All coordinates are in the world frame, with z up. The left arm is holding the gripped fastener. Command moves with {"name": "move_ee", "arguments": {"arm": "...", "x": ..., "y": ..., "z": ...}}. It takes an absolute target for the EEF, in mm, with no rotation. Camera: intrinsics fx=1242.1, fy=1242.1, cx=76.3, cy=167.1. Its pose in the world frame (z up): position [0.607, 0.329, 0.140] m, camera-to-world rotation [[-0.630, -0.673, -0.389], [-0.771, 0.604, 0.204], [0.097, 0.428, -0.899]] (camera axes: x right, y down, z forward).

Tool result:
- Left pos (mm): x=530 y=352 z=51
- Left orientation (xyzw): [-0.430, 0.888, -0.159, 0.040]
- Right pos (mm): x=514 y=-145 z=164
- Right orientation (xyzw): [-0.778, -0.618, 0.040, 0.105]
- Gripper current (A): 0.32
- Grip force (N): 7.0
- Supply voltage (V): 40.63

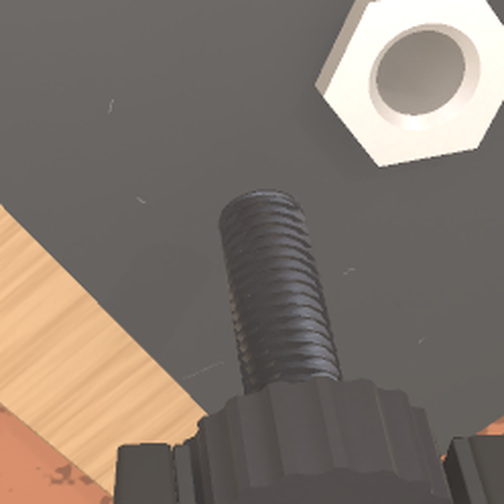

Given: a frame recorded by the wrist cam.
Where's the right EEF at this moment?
x=514 y=-145 z=164

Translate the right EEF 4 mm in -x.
{"name": "move_ee", "arguments": {"arm": "right", "x": 510, "y": -145, "z": 164}}

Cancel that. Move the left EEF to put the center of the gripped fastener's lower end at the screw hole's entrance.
{"name": "move_ee", "arguments": {"arm": "left", "x": 528, "y": 328, "z": 44}}
